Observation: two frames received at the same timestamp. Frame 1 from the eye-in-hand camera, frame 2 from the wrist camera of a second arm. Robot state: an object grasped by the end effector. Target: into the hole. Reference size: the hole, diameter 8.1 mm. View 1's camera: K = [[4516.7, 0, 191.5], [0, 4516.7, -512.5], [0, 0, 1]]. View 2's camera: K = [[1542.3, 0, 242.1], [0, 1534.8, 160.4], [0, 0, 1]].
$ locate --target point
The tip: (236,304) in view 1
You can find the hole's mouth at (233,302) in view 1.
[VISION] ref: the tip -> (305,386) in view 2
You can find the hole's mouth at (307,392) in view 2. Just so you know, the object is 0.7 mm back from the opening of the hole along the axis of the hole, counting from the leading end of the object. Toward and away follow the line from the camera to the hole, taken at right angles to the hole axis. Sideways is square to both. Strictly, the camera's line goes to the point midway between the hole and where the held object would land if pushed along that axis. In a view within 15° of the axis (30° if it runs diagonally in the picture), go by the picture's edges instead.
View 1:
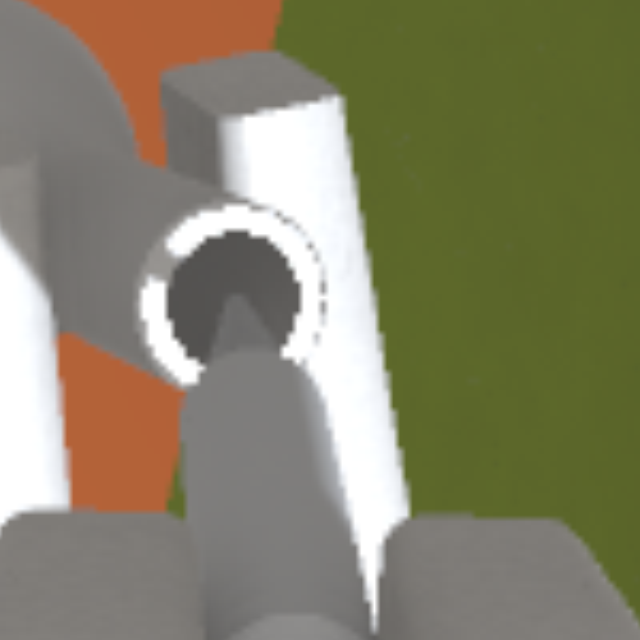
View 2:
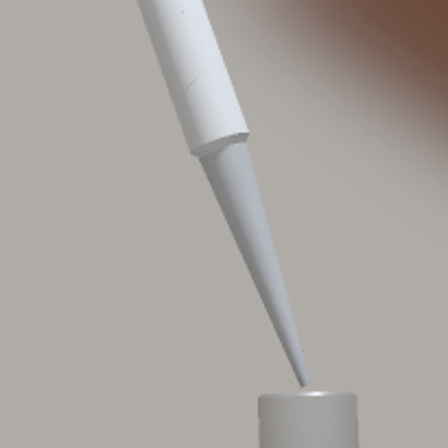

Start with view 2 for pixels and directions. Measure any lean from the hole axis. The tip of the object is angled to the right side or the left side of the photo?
It is angled to the right side.
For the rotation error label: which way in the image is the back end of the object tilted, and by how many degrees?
Left, 17°
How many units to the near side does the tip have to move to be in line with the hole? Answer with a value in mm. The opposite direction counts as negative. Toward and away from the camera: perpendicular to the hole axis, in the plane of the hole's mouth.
0
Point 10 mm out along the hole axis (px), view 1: (292,328)
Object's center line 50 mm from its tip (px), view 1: (267,519)
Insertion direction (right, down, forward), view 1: [-0.31, 0.03, 0.95]
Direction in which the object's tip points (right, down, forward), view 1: [-0.02, -0.01, 1.00]
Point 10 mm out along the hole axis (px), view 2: (303,305)
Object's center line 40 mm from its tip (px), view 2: (192,65)
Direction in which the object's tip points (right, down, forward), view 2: [0.33, 0.93, -0.15]
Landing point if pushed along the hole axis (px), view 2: (306,392)
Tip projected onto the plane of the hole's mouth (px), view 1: (232,303)
